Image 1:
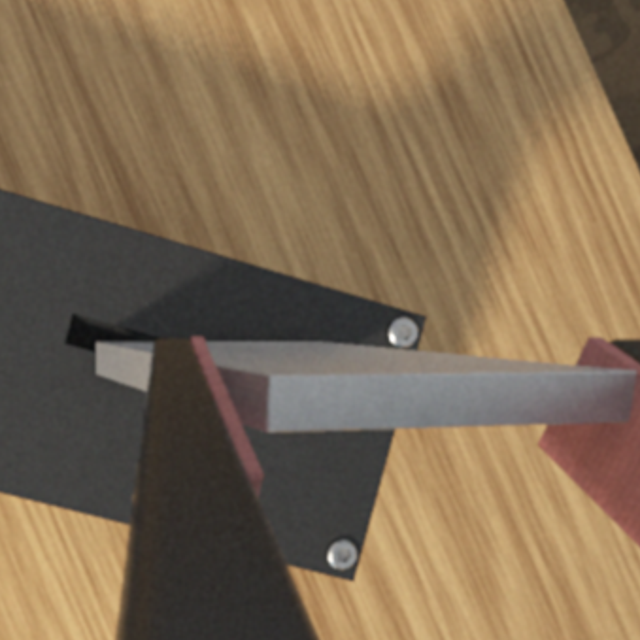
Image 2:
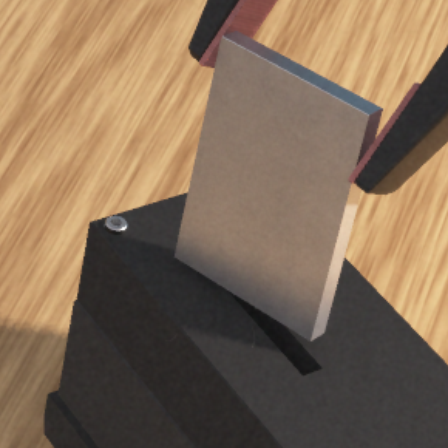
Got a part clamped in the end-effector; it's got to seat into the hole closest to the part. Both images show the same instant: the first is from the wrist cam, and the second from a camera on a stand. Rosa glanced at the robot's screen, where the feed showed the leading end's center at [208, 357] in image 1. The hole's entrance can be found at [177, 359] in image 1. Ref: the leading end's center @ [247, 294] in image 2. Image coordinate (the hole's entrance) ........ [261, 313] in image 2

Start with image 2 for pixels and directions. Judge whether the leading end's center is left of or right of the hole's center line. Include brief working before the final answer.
Leading end at [247, 294], hole at [261, 313]
Gap along the axis ≈ 3.4 mm
Pushed straight in, it lands at [245, 303]
Its miss has a component of 17.5 px left
Scale that way ≈ 3.58 px/mm
Offset = 17.5 / 3.58 = 4.9 mm
Answer: Left

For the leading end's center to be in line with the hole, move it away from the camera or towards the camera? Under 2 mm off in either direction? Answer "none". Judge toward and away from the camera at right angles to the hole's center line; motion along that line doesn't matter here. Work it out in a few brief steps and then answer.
Image 2: leading end at [247, 294], hole at [261, 313]
Image 1: leading end at [208, 357], hole at [177, 359]
Let g be the gap along the axis, d the offset away from image 2's camera, and s the offset to the right in image 2
s ≈ -4.9 mm
In image 2 it looks 4.2 mm out along the axis: 0.74 g + 0.67 d = 4.2
In image 1 it looks 0.6 mm across the axis (down is positive): 0.93 d + 0.37 s = 0.6
Solving: g = 3.3 mm, d = 2.6 mm
Answer: Towards

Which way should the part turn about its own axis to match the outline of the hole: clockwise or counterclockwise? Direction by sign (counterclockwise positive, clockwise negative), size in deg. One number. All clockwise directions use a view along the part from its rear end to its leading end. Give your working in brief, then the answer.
Across its leading end, its midline runs from [181, 253] to [317, 337]
Matched to the hole, that would run from [197, 247] to [300, 344]
So it's rolled about 16° counterclockwise
Answer: -16

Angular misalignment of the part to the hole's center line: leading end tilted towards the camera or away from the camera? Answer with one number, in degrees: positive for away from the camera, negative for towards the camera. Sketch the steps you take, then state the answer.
Leading end at [247, 294]
50 mm back along its center line: [283, 142]
If it were straight, that would be at [280, 157]
The difference has a component of 16.2 px away from the camera
At about 2.27 px/mm, that's 16.2 / 2.27 = 7.1 mm
Its rear end leans asin(7.1 / 50) = 8° that way, so its leading end points towards the camera
Answer: -8
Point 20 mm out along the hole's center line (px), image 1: [210, 354]
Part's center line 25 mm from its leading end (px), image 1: [266, 367]
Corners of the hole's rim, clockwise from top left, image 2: [202, 262], [221, 255], [322, 368], [302, 376]
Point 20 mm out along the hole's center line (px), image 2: [274, 261]
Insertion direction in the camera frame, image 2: [-0.14, 0.79, 0.60]
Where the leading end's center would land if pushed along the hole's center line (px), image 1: [202, 358]
